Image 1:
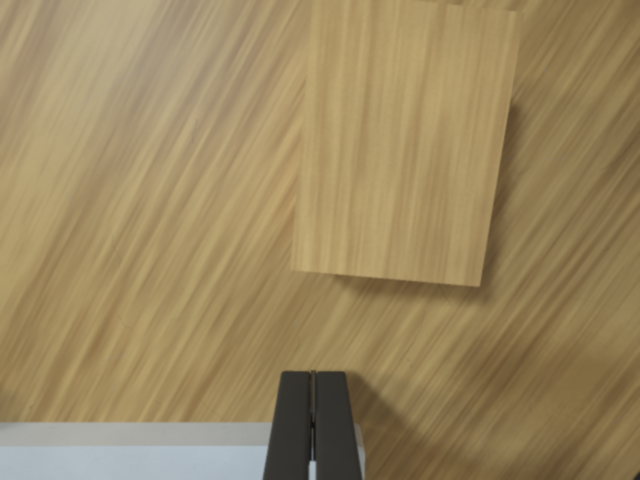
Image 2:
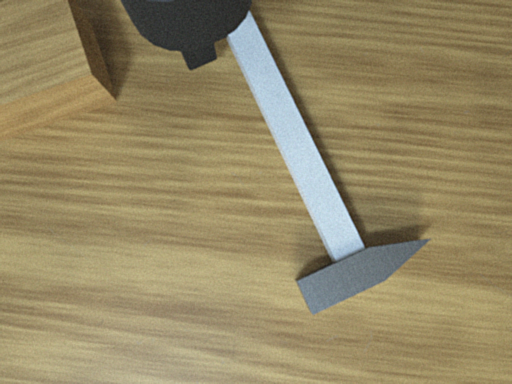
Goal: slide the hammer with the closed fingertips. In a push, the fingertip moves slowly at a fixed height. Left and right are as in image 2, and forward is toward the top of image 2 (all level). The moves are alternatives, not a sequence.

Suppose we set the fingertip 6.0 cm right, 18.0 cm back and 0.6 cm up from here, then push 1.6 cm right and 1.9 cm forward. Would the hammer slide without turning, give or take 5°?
Yes

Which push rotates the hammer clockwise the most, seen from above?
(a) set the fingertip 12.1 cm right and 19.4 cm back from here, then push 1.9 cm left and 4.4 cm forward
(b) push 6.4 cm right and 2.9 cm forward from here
(b)

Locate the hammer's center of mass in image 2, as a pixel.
[343, 253]

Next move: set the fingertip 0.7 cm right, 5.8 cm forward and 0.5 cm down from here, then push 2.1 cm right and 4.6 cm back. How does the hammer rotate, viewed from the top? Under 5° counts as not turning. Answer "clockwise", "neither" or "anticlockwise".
neither

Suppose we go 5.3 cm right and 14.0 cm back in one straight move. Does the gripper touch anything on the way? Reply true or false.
false

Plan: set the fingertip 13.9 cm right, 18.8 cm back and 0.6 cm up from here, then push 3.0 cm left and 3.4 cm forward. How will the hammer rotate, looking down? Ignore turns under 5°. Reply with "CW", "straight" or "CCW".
straight

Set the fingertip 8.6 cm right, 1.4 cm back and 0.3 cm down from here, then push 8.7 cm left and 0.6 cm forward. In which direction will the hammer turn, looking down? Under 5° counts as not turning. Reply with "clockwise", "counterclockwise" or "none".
counterclockwise

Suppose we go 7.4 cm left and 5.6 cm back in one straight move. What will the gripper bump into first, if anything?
The block

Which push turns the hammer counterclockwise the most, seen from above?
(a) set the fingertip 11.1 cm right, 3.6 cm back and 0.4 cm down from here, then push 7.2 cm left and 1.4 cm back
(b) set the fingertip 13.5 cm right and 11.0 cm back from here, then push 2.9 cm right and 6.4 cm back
(a)

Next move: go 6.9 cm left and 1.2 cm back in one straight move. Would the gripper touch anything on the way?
Yes.

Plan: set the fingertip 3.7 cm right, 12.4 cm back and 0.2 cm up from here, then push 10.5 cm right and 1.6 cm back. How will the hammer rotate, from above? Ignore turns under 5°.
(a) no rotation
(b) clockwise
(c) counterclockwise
b

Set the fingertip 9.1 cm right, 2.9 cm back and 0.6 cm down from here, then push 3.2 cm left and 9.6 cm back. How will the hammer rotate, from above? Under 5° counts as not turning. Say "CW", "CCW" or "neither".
CCW

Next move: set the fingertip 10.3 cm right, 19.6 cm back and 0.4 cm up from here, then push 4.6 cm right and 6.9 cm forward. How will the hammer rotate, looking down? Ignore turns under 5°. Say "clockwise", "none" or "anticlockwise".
anticlockwise

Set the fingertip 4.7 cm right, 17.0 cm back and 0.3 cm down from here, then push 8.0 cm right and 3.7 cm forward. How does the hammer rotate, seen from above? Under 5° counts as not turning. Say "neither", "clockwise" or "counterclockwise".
counterclockwise

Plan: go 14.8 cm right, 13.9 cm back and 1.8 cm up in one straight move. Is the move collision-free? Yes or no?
No
